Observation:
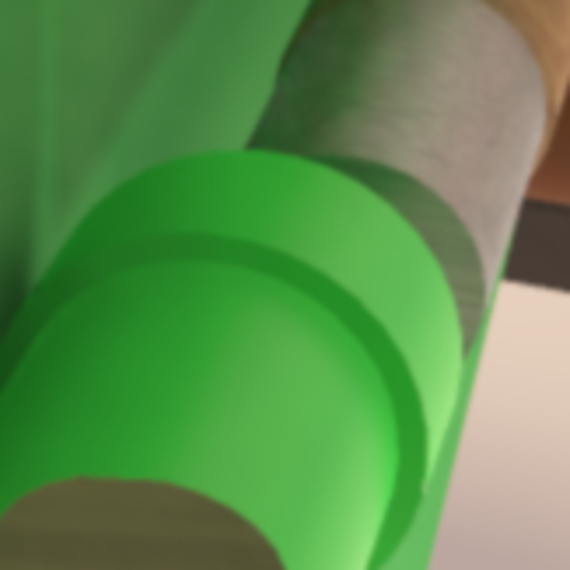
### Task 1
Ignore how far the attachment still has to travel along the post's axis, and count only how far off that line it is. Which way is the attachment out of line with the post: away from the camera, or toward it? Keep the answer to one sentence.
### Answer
It is out of line toward the camera.

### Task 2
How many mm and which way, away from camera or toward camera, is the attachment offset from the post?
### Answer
1.3 mm toward the camera.

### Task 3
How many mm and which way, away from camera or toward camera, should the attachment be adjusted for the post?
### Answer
1.3 mm away from the camera.

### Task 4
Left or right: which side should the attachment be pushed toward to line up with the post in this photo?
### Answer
right

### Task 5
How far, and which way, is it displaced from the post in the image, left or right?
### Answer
3.3 mm left

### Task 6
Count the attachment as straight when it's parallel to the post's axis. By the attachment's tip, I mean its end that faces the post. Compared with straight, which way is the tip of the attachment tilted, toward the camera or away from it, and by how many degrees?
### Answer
Away from the camera, 3.2°
